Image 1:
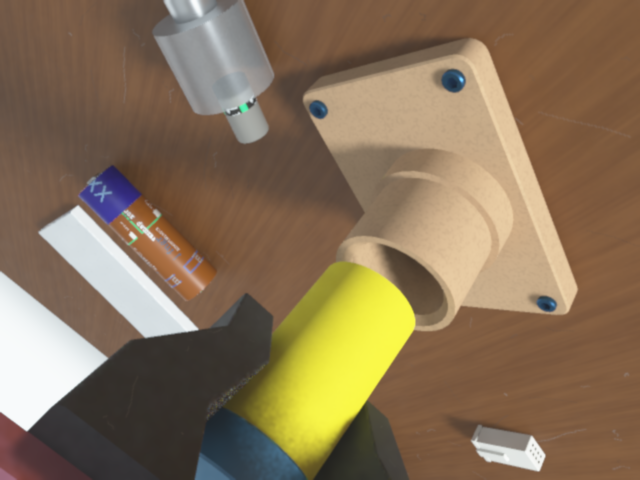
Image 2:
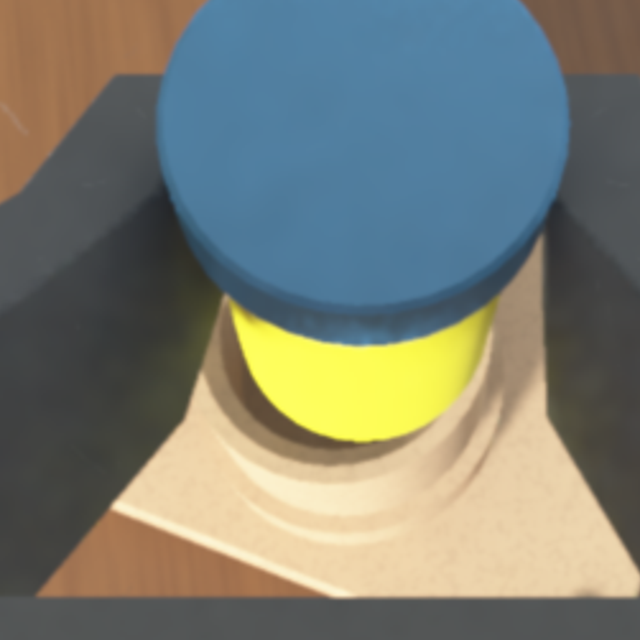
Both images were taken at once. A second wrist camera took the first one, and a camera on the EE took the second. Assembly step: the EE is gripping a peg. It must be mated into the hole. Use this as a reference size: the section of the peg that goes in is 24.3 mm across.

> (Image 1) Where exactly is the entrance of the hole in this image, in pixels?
[392, 285]

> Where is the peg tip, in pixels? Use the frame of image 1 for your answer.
[368, 301]

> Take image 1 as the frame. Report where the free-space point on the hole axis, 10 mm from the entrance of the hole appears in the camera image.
[372, 316]

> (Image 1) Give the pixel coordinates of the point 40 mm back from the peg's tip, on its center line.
[262, 441]

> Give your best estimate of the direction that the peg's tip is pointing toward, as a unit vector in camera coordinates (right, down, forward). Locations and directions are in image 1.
[0.56, -0.63, 0.53]

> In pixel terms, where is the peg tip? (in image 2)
[366, 315]

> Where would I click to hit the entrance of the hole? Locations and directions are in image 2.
[336, 326]

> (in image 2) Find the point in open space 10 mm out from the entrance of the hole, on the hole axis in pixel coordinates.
[329, 300]

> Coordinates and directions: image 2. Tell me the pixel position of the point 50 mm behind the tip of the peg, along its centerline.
[365, 121]

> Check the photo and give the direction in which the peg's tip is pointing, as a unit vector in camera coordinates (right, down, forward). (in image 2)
[-0.09, 0.38, 0.92]

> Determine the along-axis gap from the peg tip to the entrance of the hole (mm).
8.8 mm

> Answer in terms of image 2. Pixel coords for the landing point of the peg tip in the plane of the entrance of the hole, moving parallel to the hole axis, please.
[370, 337]

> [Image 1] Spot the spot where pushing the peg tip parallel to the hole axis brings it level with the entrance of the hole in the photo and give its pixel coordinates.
[386, 274]

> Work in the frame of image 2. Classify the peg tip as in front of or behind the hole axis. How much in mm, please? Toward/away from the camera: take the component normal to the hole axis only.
In front, 2.0 mm

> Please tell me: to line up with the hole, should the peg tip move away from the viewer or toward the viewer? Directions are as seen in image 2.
Away

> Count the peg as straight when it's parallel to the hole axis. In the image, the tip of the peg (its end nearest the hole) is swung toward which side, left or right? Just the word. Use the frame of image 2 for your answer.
left

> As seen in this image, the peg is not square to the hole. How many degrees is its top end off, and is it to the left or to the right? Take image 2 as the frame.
3 degrees, to the right

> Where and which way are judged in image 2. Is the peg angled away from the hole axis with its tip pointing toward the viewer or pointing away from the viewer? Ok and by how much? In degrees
Away, 1 degree
